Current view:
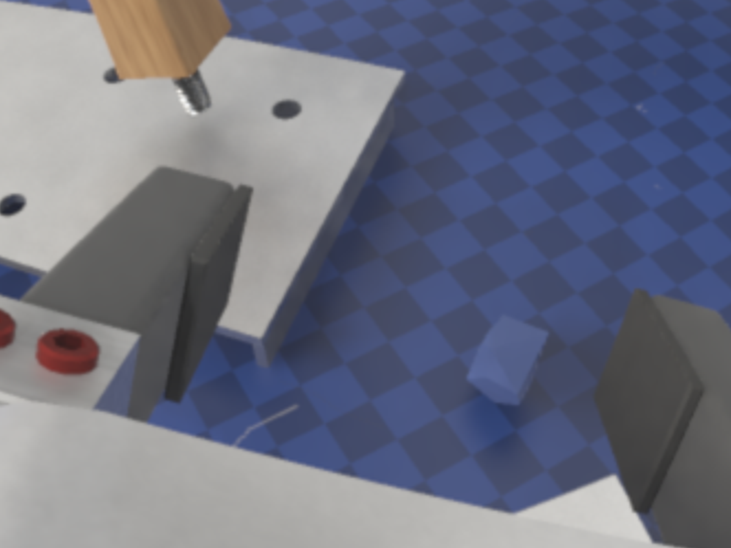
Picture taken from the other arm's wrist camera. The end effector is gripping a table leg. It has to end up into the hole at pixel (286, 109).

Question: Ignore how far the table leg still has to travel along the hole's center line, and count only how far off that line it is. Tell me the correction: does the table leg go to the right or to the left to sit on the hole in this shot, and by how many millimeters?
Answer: To the right, 23.4 millimeters
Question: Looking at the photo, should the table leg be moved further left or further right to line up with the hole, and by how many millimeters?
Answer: Further right, 23.4 mm
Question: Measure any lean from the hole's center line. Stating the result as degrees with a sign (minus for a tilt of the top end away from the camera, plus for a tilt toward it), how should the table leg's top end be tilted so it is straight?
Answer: +9°
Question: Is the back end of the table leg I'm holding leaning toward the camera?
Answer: No.
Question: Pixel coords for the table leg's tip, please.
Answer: (199, 107)
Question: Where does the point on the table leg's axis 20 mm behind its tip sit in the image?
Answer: (173, 46)
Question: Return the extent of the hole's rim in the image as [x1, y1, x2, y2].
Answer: [271, 99, 302, 119]
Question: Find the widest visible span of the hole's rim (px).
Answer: 31
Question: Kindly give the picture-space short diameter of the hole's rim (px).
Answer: 20
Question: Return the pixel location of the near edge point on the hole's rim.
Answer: (288, 119)
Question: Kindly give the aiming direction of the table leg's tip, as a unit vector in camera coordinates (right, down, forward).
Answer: [0.26, 0.70, 0.67]
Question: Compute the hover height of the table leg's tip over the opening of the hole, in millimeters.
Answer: 4.4
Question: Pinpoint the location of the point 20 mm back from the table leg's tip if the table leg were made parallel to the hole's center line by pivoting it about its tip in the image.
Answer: (187, 49)
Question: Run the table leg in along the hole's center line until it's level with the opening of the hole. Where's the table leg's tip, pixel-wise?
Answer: (201, 119)
